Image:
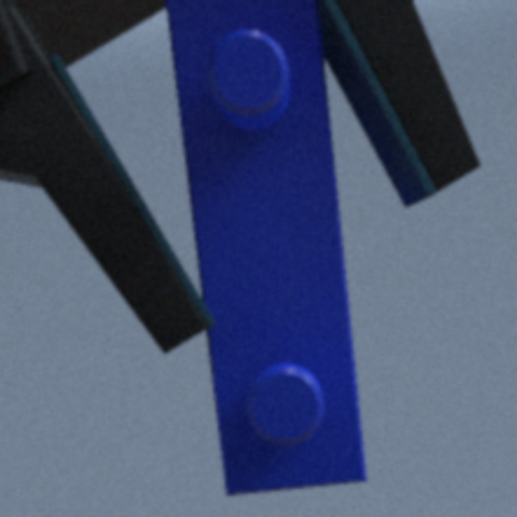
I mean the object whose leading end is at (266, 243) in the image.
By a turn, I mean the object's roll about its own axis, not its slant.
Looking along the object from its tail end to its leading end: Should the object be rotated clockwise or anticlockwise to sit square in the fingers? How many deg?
Clockwise, 24°

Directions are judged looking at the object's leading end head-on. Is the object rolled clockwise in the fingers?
Yes

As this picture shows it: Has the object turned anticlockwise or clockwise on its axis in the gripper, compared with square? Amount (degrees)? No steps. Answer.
Clockwise, 24°

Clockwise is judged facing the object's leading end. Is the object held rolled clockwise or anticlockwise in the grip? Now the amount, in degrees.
Clockwise, 24°
